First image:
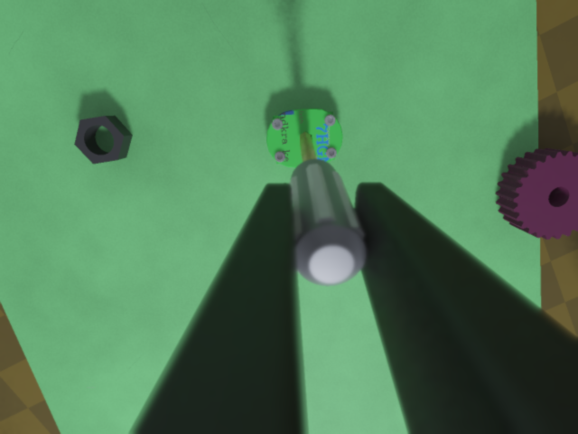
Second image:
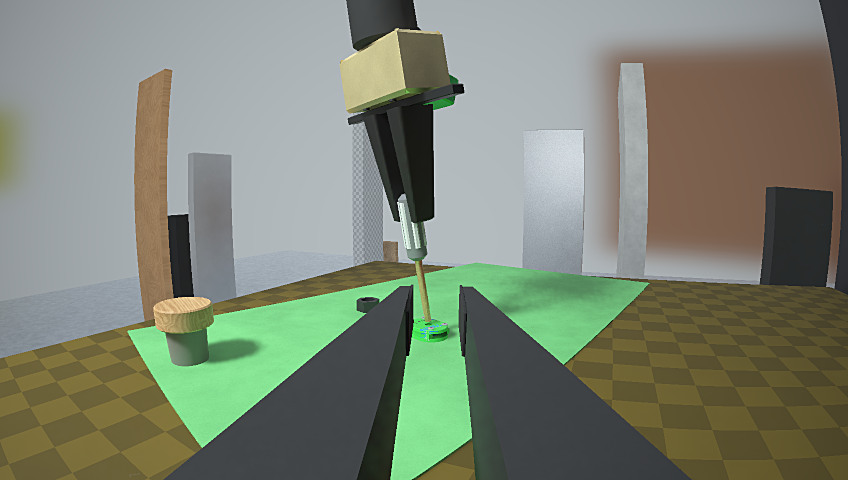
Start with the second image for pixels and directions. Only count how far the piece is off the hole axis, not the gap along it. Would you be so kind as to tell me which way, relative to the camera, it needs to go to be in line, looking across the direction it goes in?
Toward the camera

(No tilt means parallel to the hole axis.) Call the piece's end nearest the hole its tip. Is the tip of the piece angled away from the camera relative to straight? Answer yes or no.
yes

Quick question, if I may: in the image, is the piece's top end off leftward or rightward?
It is off 9° leftward.

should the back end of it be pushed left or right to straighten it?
right
